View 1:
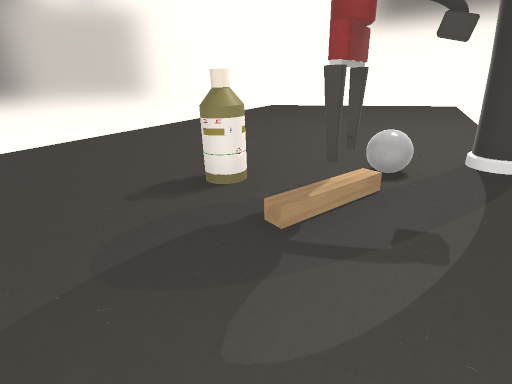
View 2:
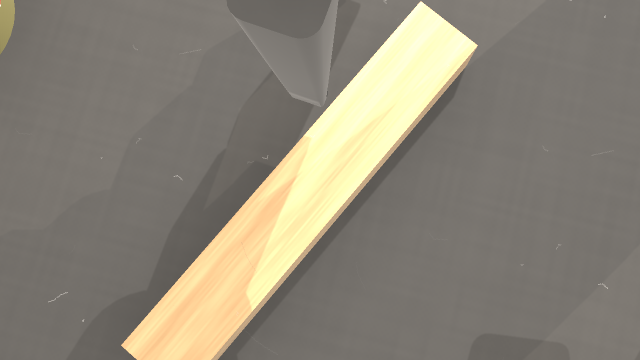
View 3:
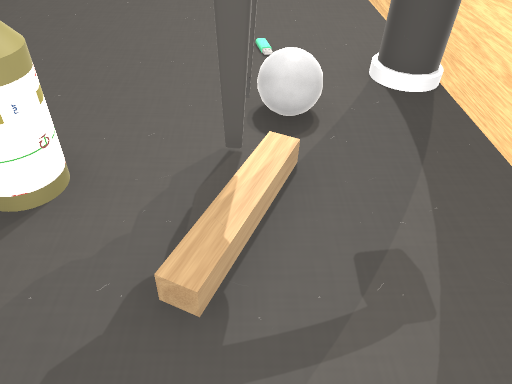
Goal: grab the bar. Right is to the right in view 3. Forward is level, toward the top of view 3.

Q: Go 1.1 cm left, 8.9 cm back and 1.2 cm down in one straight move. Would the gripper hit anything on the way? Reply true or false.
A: false
